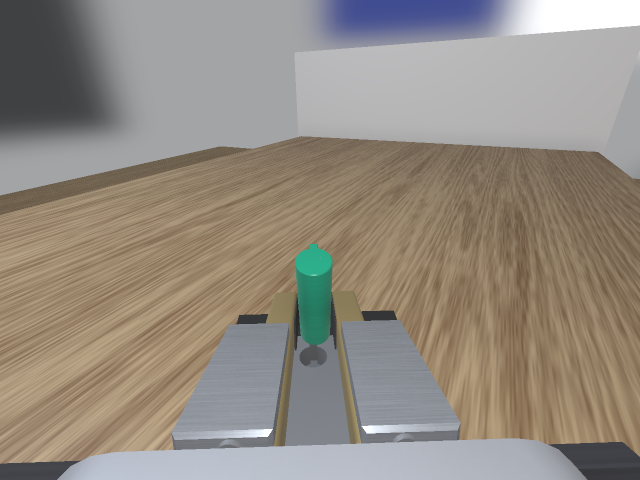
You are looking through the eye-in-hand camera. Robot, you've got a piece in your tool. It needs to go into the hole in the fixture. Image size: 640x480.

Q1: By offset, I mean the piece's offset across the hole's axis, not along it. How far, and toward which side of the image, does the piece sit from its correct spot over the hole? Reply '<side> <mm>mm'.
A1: right 1.6mm
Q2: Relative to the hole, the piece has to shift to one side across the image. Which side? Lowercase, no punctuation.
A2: left
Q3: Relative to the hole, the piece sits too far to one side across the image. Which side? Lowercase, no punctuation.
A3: right
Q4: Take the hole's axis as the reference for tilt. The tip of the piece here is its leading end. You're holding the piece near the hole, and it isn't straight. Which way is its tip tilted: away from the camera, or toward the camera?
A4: away
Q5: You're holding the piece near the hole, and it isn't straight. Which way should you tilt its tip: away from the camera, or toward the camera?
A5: toward
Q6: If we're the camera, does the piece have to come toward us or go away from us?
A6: away from us
